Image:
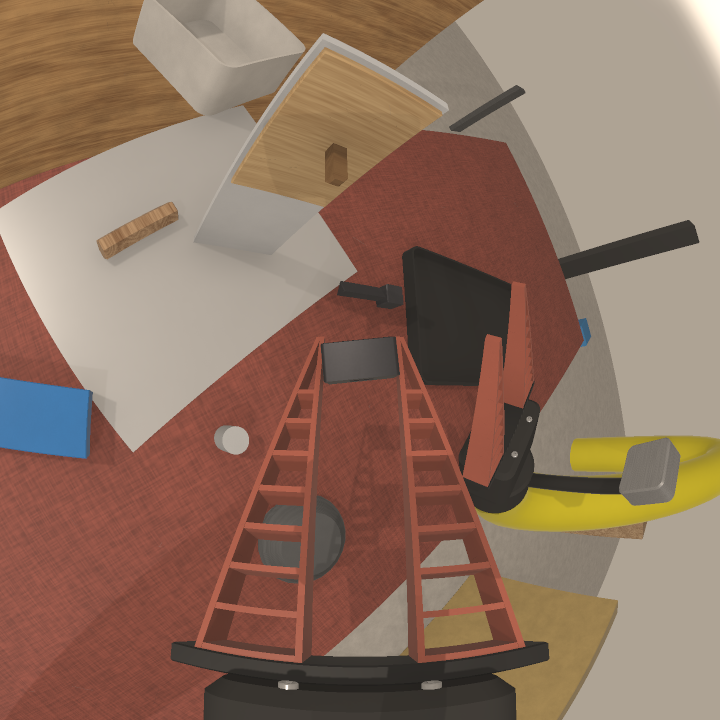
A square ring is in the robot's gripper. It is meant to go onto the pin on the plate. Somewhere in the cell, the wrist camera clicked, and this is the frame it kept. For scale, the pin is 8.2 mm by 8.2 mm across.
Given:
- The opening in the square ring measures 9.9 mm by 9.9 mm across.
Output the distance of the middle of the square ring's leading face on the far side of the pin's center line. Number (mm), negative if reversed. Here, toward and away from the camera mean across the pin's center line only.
-2.4
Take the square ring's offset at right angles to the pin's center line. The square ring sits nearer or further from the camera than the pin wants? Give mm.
Nearer, 2.4 mm.
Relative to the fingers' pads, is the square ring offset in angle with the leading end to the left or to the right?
left
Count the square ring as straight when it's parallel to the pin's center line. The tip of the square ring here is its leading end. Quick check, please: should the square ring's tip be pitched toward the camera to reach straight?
No
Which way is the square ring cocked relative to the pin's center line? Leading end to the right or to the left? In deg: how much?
left, 3 deg
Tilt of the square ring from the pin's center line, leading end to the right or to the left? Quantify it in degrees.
left, 3 deg
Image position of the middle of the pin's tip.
(336, 182)
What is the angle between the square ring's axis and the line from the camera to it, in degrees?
82 deg
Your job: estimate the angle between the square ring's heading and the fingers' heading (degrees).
35 deg
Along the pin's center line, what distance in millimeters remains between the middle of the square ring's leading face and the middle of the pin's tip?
82.1 mm
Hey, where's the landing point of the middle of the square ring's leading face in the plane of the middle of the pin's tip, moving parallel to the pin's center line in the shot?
(350, 179)
